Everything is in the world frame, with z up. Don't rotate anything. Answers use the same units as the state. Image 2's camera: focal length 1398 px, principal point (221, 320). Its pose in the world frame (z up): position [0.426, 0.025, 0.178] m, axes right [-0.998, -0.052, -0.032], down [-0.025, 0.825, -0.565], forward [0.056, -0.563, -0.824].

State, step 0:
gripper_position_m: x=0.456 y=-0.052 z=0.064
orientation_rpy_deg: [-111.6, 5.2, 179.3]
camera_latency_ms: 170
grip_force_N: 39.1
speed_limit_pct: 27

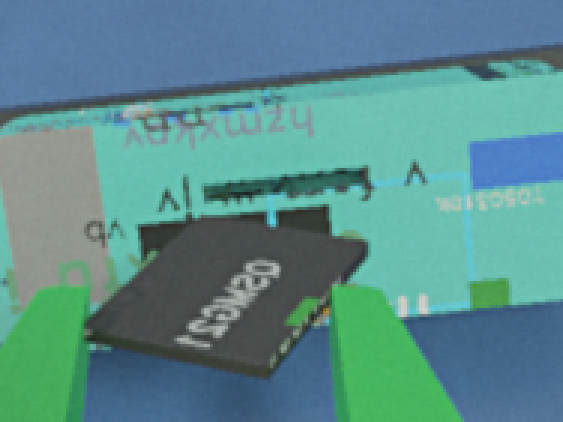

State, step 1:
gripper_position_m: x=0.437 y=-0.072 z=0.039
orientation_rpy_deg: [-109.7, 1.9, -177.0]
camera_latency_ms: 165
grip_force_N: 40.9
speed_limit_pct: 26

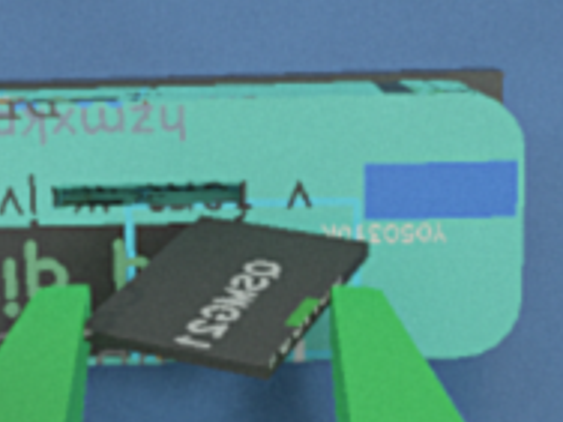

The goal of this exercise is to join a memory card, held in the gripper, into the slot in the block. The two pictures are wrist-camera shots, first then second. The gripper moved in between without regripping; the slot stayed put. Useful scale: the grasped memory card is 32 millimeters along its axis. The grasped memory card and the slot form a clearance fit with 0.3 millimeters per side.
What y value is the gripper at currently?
-0.072 m
